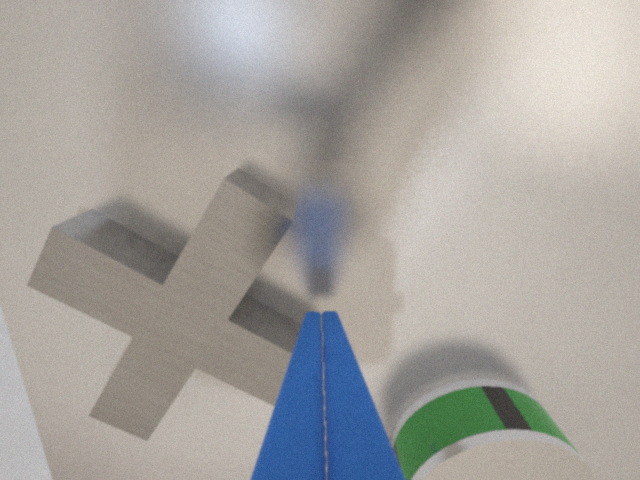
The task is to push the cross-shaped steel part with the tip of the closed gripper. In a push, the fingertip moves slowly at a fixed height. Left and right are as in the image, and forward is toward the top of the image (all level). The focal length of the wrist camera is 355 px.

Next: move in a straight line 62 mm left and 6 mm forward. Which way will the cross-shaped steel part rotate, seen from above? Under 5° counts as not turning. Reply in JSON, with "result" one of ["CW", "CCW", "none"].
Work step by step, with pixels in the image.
The push goes from (321, 327) to (165, 316).
In the image, it goes mostly left.
The center of mass is at (190, 312). Projected to the push's height, it's at (184, 321).
The push's line passes through the center of mass.
Pushing left, through the center of mass, slides it with almost no turn.
Answer: {"result": "none"}

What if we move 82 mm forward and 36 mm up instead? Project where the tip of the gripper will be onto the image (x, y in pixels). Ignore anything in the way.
(325, 116)

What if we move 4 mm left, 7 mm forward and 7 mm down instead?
(313, 304)

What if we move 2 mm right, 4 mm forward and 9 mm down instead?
(326, 306)
